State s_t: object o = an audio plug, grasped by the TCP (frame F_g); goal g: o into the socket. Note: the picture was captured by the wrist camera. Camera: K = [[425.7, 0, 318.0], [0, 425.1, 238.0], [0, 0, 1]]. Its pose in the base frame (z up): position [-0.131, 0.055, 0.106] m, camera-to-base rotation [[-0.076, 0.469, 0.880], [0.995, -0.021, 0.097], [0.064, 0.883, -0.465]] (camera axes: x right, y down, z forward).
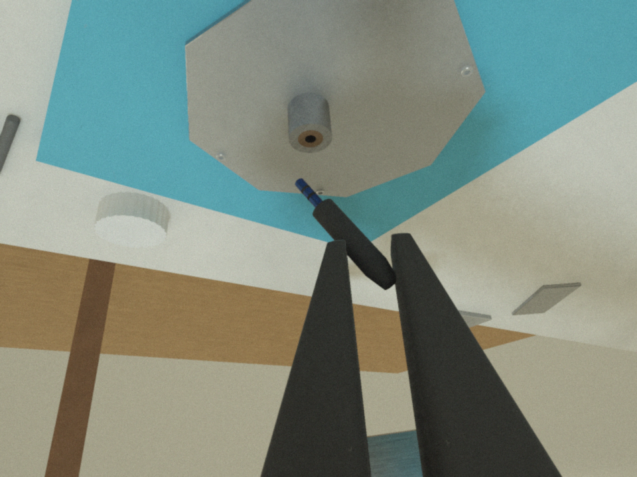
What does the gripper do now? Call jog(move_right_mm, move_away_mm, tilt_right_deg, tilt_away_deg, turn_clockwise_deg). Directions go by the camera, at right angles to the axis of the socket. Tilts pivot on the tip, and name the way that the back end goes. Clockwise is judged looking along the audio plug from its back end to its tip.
jog(5.2, 1.6, -33, 3, 0)
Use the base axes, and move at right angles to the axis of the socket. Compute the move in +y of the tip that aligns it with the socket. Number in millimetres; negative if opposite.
5
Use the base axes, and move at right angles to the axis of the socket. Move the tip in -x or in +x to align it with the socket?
+x
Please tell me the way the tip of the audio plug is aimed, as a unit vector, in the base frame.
[0.09, -0.53, -0.84]
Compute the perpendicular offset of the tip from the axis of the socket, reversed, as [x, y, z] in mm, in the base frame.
[1.1, 5.3, 0.0]
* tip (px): [298, 181]
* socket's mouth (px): [310, 138]
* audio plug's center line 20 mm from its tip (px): [333, 220]
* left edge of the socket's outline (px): [304, 139]
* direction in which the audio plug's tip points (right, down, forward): [-0.59, -0.69, 0.42]
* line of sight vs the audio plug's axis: 57.6 degrees
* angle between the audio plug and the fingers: 32.7 degrees
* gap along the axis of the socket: 20 mm
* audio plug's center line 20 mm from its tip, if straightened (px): [300, 232]
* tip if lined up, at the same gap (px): [313, 183]
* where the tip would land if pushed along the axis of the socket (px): [296, 136]
